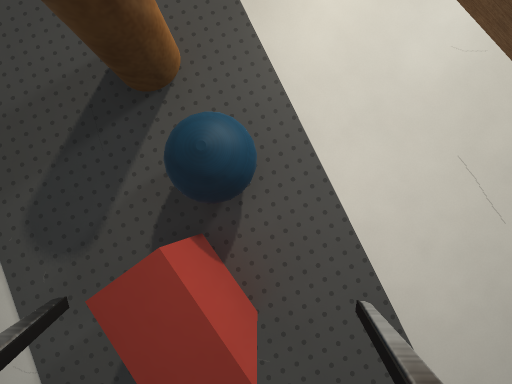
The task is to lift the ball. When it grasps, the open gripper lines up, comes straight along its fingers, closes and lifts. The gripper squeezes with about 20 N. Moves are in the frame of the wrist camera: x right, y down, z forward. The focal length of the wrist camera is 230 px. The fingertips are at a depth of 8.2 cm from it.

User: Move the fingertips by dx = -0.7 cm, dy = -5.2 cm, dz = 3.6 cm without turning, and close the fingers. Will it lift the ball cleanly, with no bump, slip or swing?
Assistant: Yes
